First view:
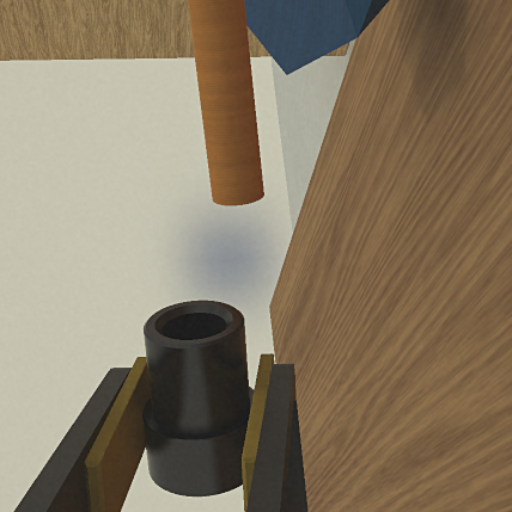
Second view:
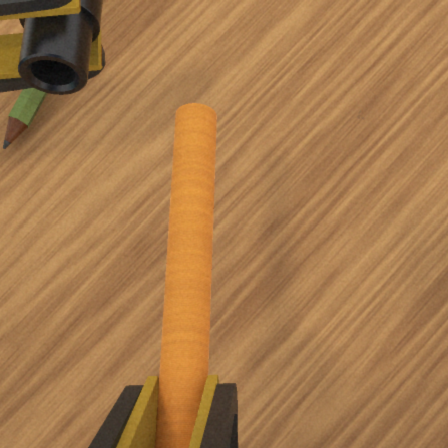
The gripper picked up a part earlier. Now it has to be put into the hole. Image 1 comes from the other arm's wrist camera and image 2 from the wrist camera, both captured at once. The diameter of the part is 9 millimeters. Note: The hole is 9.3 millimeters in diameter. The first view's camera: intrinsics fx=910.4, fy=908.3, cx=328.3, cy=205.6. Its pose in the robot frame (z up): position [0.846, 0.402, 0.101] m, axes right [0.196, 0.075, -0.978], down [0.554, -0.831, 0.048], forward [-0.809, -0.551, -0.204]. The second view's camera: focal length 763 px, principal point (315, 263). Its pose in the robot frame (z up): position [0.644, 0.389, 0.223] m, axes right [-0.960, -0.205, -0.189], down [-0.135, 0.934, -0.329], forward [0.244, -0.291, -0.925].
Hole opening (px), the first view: (194, 321)
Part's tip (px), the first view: (238, 196)
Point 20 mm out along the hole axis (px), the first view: (182, 190)
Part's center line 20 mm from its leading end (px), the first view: (225, 83)
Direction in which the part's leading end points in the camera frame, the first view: [0.07, 0.94, 0.34]
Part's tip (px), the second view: (196, 116)
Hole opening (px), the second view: (53, 76)
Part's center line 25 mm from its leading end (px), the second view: (191, 215)
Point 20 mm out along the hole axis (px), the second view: (42, 155)
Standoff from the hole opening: 8.0 mm
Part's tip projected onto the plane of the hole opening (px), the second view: (197, 86)
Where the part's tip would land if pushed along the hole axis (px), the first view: (241, 239)
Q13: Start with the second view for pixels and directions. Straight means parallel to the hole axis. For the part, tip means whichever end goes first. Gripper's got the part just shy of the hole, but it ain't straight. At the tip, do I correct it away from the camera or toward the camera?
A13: Toward
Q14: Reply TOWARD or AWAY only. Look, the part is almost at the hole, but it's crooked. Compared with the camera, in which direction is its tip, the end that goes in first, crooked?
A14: AWAY
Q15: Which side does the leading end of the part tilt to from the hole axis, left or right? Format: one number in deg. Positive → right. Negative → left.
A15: 1
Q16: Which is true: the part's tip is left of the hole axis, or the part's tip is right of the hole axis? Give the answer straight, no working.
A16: Right
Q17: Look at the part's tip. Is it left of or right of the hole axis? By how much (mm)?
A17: 30.9 mm right
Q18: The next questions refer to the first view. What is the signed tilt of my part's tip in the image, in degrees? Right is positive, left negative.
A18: 3°
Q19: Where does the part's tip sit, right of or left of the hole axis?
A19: Right
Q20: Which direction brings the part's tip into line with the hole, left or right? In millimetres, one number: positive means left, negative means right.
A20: 8.4
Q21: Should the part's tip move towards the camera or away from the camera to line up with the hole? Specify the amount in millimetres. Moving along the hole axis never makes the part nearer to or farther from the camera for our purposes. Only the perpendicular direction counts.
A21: 30.0 mm towards
